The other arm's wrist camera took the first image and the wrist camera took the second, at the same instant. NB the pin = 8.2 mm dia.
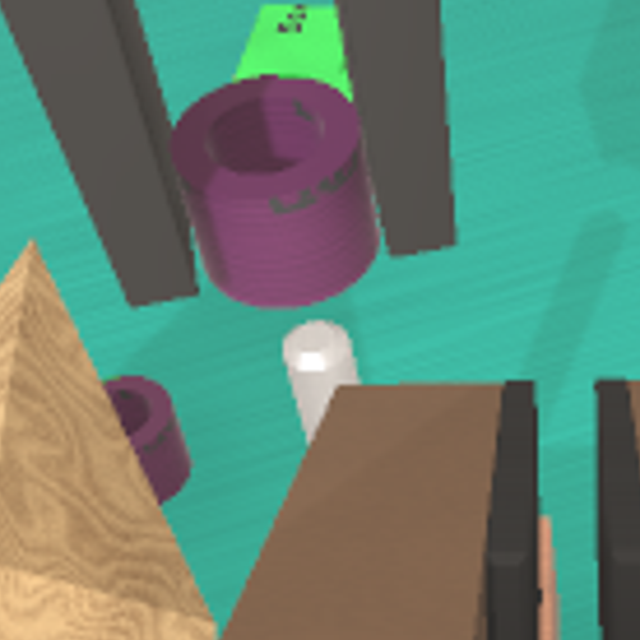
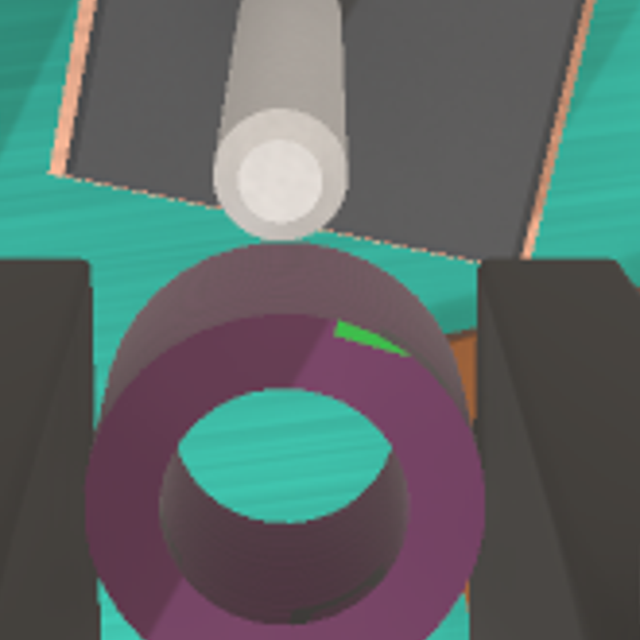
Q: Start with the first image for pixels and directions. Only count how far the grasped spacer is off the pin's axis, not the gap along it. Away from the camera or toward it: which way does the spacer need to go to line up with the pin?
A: away
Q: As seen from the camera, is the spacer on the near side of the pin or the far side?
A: near
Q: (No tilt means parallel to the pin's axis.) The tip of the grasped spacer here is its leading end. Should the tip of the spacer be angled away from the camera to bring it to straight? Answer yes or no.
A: yes
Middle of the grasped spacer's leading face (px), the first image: (291, 246)
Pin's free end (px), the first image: (313, 337)
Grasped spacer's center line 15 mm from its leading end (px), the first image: (265, 136)
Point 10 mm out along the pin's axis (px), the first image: (298, 279)
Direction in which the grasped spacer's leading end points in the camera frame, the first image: [0.04, 0.60, 0.80]
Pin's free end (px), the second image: (280, 181)
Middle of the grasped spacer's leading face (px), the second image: (284, 416)
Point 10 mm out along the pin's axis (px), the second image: (277, 223)
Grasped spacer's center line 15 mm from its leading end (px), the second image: (284, 507)
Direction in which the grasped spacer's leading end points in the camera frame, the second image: [0.00, -0.33, 0.94]
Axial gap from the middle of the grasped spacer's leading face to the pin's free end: 22.3 mm
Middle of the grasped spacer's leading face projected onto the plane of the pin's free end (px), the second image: (289, 300)
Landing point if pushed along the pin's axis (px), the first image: (326, 382)
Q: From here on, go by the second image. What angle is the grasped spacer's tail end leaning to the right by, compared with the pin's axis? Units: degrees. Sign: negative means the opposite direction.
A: 1
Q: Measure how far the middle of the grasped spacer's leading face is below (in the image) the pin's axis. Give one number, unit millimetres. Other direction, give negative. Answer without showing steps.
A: 7.4
